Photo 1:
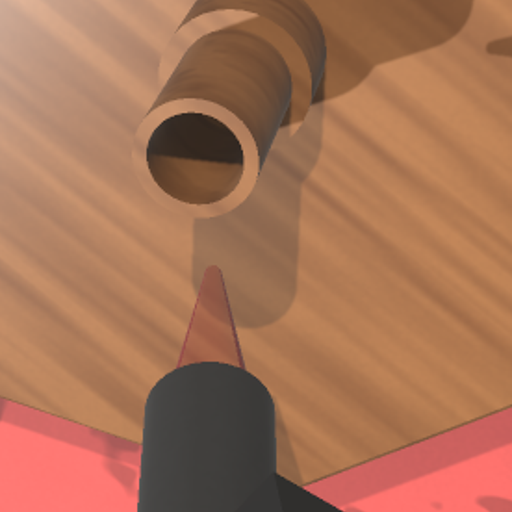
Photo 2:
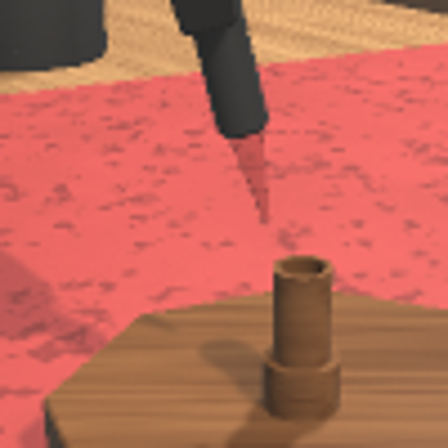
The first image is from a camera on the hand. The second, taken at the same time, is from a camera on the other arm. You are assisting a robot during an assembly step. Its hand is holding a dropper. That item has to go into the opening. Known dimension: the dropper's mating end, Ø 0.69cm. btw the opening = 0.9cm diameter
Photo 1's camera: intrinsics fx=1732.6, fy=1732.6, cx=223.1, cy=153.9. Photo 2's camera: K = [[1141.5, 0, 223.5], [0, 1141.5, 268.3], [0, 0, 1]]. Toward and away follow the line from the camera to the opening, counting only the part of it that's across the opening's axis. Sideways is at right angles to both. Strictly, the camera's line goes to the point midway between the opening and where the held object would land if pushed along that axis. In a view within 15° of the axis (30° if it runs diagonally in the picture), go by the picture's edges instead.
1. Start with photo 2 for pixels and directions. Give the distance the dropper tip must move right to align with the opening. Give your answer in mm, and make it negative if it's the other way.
6.9
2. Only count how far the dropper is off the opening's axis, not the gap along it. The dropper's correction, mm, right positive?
6.9 mm
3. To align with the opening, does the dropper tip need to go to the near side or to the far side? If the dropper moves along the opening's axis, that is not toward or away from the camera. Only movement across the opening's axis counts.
Near side
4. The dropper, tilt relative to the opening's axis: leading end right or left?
Right
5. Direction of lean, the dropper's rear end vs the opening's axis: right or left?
Left
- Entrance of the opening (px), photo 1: (195, 159)
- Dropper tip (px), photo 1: (213, 271)
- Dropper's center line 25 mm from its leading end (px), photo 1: (208, 461)
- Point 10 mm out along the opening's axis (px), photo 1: (171, 204)
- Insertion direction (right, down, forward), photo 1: [0.19, -0.38, 0.90]
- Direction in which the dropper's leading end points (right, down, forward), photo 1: [0.01, -0.51, 0.86]
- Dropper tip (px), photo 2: (266, 220)
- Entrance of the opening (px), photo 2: (302, 266)
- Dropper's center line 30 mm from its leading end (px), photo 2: (230, 71)
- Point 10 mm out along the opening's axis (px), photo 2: (303, 218)
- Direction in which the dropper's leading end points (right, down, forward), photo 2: [0.24, 0.89, 0.39]
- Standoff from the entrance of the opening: 8.2 mm
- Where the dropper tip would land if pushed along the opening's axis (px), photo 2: (267, 259)
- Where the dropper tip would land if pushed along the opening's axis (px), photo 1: (230, 231)
